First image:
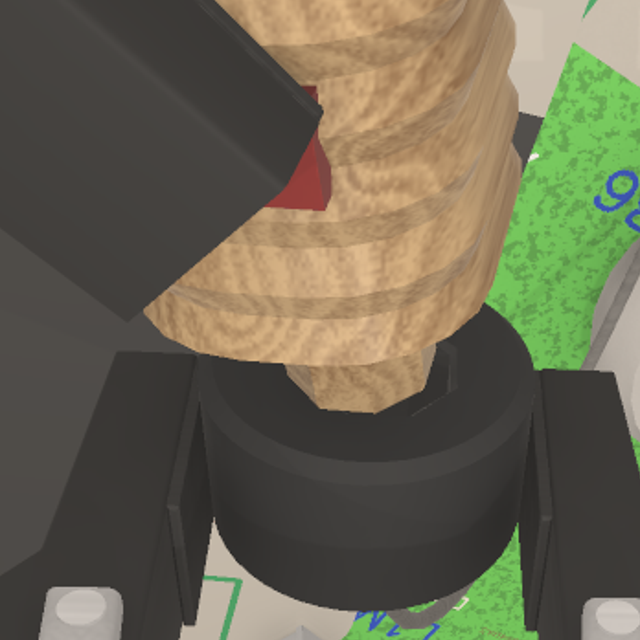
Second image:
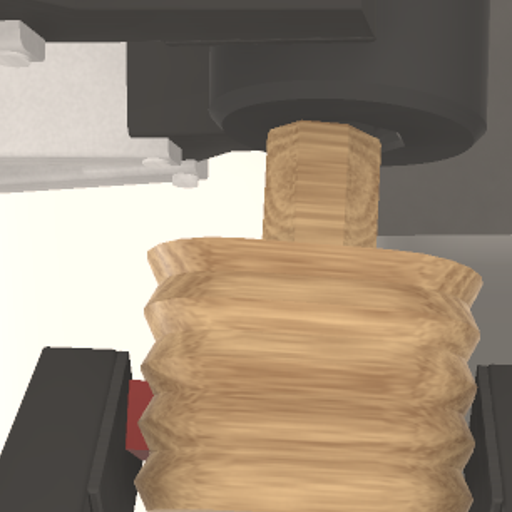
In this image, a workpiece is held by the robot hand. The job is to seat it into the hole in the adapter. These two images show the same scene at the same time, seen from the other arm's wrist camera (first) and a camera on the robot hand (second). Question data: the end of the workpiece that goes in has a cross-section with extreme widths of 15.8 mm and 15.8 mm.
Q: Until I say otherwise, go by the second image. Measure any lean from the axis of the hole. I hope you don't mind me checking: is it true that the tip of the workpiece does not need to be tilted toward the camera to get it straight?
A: No

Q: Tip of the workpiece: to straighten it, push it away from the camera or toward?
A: Toward

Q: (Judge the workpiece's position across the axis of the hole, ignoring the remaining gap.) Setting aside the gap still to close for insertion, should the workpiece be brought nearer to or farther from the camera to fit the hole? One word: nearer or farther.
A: farther

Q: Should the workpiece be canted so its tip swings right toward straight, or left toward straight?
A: Left
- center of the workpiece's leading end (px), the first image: x=363, y=367
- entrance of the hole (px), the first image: x=381, y=364
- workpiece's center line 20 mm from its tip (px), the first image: x=340, y=217
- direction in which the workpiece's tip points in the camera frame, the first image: [0.01, 0.68, 0.73]
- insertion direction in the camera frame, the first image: [-0.11, 0.69, 0.72]
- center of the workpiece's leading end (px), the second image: x=325, y=142
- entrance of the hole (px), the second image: x=341, y=138
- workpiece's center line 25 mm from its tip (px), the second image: x=316, y=315
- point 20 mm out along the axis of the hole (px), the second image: x=338, y=278
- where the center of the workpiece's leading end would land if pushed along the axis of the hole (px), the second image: x=325, y=134
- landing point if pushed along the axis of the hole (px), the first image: x=363, y=374
